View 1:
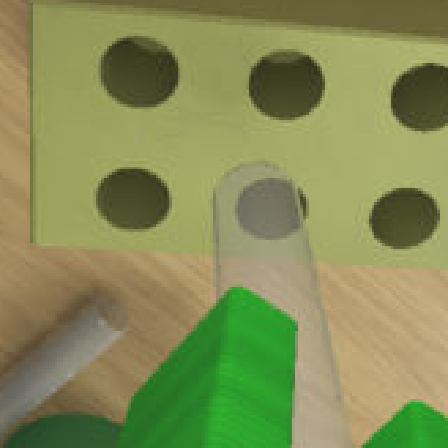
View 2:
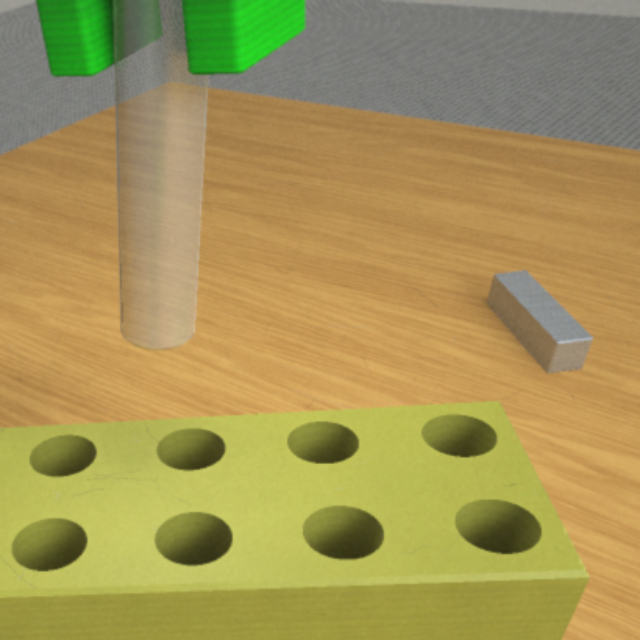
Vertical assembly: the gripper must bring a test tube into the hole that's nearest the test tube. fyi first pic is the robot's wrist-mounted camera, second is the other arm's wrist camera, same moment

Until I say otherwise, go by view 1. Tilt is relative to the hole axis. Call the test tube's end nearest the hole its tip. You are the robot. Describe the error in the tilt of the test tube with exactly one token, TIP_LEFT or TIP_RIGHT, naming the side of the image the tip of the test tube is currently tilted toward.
TIP_LEFT
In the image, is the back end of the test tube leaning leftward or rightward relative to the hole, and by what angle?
Rightward, 4°
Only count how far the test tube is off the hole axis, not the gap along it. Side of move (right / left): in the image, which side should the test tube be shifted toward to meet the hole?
Right
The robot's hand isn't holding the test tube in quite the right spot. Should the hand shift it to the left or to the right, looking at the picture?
It should shift it to the right.
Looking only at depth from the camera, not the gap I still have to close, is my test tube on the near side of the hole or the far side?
It's on the far side.
